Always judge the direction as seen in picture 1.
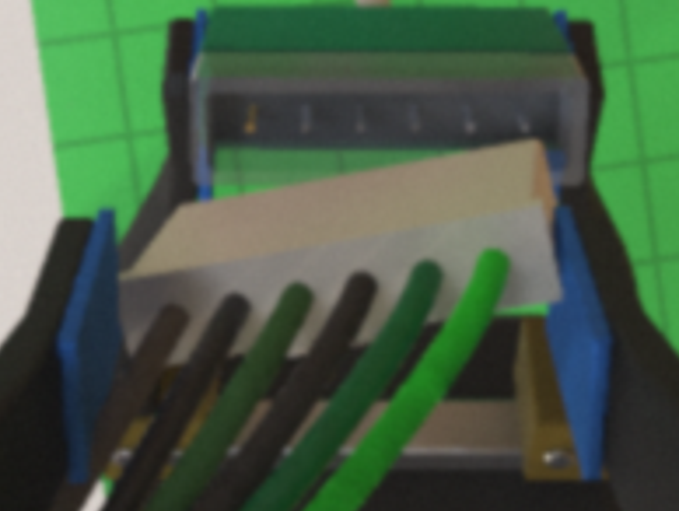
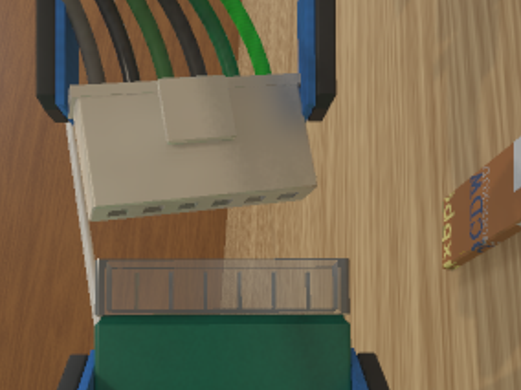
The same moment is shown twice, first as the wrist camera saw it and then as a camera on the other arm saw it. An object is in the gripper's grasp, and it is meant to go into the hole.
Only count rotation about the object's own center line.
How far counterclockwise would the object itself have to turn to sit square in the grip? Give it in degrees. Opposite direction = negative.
-13.9
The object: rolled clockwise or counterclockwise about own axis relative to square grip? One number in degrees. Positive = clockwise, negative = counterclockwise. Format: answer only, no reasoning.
-13.9
